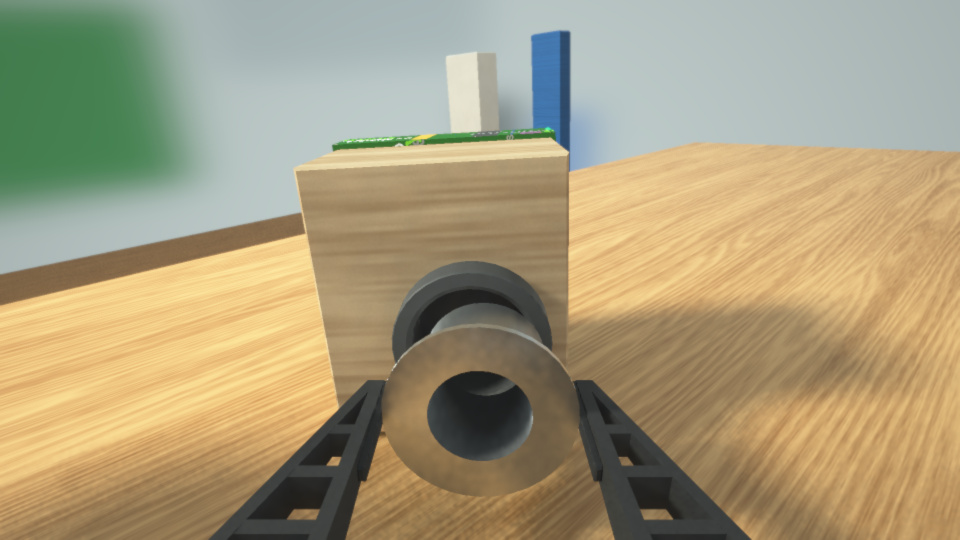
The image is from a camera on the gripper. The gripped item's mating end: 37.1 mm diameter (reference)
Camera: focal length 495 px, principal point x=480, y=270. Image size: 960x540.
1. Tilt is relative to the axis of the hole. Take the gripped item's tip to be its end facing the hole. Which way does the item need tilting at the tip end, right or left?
Left
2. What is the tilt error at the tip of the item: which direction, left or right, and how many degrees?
Right, 2.0°
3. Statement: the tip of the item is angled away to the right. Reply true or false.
true
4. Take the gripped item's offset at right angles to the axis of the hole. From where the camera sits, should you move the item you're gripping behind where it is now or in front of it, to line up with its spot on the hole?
In front
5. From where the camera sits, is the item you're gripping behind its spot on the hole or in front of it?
Behind
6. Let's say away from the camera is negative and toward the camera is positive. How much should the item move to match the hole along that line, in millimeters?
+1.5 mm
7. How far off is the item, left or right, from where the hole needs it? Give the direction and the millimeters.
4.1 mm right
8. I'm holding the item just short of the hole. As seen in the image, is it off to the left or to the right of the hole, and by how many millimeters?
To the right, 4.1 mm
